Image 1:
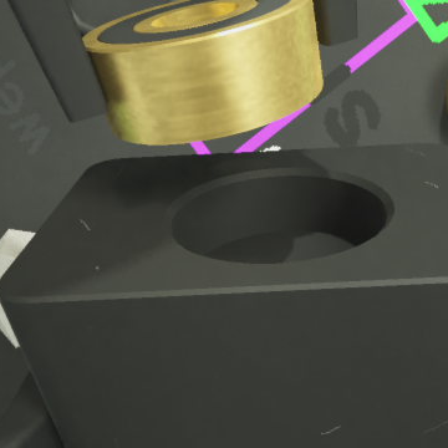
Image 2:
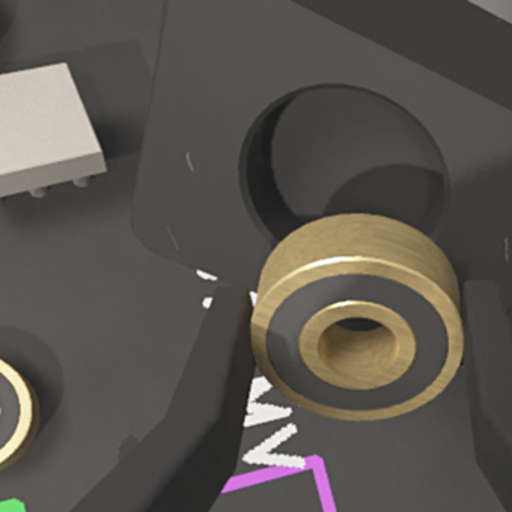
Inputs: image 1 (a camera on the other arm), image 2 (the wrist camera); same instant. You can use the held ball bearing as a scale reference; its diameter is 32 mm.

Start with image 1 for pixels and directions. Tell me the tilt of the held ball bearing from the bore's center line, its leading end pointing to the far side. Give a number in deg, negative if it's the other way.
2

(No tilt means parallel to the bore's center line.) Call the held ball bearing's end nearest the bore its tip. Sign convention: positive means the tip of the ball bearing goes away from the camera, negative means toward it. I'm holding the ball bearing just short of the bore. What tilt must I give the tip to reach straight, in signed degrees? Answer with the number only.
-2

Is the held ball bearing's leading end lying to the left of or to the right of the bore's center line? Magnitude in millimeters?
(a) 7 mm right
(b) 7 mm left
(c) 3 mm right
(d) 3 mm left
b

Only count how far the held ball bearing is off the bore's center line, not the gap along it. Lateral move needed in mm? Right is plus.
7 mm

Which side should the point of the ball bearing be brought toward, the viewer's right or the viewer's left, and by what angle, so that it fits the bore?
The viewer's left, 7°

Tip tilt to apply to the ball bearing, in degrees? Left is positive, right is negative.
+7°

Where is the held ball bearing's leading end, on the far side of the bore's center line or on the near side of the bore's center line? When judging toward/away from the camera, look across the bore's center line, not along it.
Far side

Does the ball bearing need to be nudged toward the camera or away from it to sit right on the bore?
Toward it
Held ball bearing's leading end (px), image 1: [216, 101]
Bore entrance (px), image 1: [278, 208]
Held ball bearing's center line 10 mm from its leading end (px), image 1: [197, 25]
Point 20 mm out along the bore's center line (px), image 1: [266, 59]
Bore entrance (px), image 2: [344, 192]
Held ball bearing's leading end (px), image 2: [359, 302]
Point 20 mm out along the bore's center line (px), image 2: [321, 262]
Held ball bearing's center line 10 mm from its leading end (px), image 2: [358, 343]
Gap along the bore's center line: 13 mm
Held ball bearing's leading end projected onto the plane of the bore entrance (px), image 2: [370, 256]
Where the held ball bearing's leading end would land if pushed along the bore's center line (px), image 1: [228, 187]
